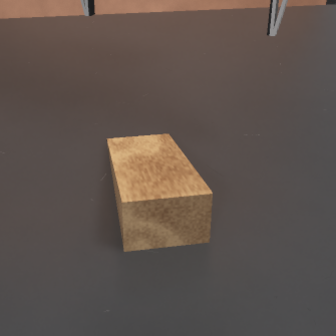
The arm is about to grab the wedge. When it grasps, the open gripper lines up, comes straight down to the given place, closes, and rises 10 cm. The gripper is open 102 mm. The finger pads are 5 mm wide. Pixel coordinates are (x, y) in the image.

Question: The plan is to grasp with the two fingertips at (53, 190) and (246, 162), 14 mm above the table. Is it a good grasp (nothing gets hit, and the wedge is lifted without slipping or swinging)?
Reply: Yes
